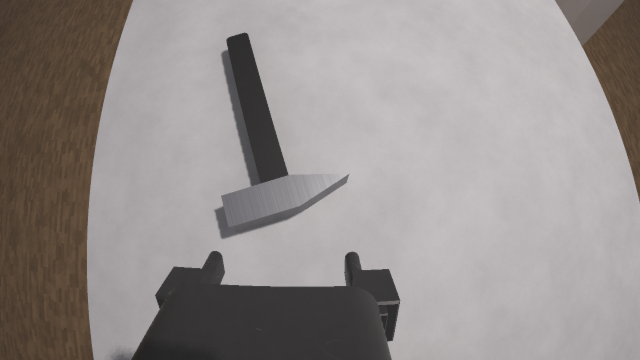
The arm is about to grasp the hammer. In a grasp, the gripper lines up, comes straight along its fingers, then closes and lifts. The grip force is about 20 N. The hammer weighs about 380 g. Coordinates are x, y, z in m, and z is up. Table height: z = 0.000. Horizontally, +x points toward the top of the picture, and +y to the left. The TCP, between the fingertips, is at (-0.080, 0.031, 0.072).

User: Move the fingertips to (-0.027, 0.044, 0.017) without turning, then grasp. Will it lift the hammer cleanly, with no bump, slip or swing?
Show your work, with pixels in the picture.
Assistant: Open fingertips: (231, 194) and (319, 194)
Their height above the table: 0.017 m
Way in: a finger hits the hammer at (224, 210).
Answer: No.
